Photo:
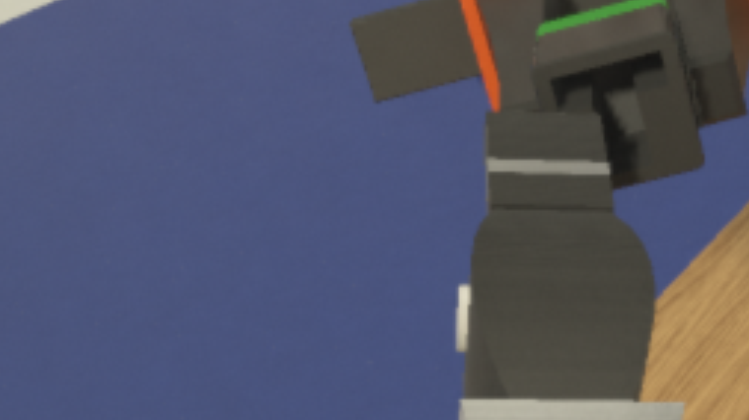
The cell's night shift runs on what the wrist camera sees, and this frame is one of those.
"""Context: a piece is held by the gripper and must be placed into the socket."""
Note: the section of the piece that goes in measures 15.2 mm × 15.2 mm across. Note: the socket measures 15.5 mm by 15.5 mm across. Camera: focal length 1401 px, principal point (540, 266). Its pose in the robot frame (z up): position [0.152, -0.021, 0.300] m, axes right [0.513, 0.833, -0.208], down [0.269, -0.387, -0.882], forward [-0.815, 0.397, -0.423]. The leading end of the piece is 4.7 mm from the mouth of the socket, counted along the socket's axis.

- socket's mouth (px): (618, 118)
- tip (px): (538, 156)
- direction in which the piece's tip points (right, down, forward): [-0.06, -0.64, 0.77]
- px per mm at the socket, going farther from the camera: 7.0
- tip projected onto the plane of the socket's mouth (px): (539, 146)
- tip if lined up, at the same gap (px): (619, 127)
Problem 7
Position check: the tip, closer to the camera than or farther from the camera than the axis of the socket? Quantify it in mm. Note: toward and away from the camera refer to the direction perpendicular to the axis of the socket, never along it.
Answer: 4.4 mm farther
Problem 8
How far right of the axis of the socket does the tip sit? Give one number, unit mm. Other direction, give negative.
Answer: -10.8
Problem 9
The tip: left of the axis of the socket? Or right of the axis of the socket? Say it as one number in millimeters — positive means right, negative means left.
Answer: -10.8
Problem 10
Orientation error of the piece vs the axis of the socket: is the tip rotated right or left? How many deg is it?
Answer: 5 degrees left
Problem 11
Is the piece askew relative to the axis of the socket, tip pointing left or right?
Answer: left
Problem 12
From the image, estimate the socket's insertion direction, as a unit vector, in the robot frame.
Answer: [-0.84, 0.54, -0.07]
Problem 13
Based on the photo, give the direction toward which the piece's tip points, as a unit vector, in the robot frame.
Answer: [-0.82, 0.50, 0.25]
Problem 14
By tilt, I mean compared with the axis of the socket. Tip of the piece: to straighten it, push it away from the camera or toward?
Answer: Away
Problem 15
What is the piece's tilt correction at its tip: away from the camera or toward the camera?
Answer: The tip needs 18° away from the camera.
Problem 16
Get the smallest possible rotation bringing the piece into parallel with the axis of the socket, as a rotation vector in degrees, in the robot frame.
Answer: [-10, -16, -1]
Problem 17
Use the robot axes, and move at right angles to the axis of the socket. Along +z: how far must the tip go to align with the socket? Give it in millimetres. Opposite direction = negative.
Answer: 1.8
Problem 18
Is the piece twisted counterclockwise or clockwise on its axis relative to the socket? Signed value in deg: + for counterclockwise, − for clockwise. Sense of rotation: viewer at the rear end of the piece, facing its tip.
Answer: -20
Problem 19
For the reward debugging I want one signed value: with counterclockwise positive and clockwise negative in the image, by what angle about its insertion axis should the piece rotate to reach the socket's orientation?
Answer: 20°
